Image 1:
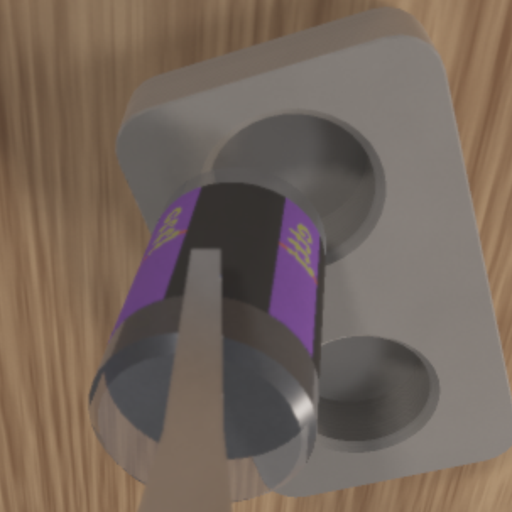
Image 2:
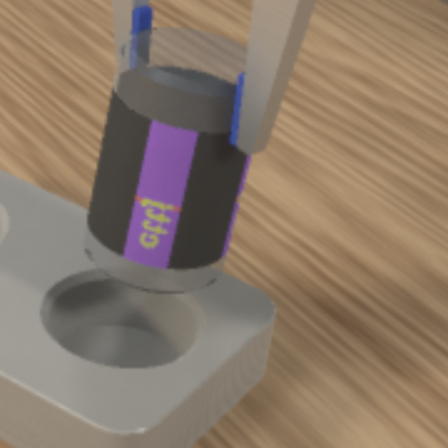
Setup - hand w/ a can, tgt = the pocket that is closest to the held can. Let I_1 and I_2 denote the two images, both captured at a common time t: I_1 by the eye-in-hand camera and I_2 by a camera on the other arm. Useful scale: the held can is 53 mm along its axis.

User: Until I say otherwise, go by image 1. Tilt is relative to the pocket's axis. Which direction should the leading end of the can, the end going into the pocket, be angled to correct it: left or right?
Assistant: left
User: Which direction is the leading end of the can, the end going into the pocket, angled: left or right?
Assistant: right
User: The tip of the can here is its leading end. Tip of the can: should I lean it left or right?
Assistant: Left.
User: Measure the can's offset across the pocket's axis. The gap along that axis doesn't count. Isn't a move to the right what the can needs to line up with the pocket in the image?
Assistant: Yes
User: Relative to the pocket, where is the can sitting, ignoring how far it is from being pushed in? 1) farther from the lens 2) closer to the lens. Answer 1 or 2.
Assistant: 1
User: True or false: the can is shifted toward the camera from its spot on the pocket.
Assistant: False
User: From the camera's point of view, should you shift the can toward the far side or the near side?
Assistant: The near side
